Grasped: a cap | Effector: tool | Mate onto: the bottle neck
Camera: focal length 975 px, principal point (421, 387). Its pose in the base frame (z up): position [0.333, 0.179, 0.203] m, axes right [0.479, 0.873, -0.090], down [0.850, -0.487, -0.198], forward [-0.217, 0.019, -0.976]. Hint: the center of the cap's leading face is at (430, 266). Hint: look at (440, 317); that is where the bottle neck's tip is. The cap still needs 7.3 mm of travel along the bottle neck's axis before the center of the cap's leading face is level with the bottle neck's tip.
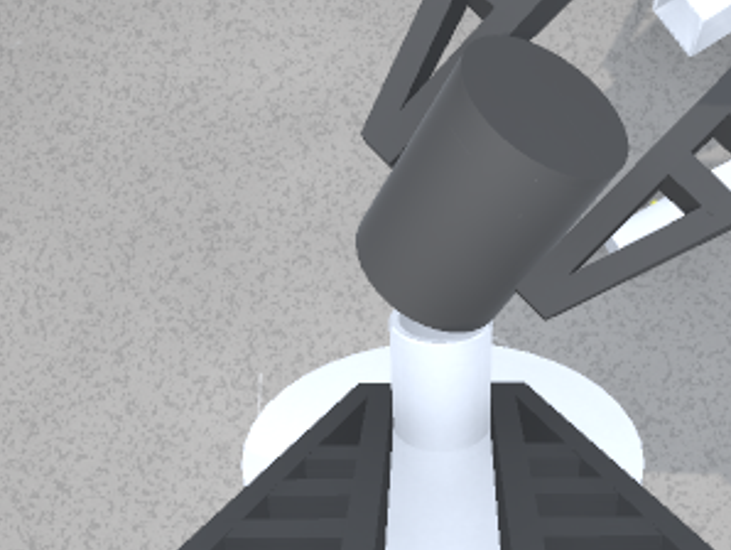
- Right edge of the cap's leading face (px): (501, 291)
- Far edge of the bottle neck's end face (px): (440, 293)
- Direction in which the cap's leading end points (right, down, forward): [-0.44, 0.53, 0.72]
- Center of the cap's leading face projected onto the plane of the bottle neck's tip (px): (431, 322)
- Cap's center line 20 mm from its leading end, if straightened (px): (427, 89)
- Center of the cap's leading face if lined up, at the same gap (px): (440, 261)
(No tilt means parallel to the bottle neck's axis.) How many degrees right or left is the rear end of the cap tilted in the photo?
27.3° right.
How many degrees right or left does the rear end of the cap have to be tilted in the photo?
27.3° left.
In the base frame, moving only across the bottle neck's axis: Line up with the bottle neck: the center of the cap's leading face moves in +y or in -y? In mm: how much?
+y, 1.4 mm
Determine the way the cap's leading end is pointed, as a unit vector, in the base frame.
[0.08, -0.63, -0.77]
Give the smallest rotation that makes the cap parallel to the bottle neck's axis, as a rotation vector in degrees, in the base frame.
[9, -24, 21]
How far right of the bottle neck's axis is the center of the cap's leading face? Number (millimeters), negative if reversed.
-1.1
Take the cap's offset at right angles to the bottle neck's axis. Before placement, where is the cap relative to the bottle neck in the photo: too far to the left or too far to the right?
It's too far to the left.
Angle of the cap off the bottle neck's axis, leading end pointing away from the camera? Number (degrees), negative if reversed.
20.2
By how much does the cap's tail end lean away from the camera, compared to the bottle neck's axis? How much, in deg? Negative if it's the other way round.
-20.2
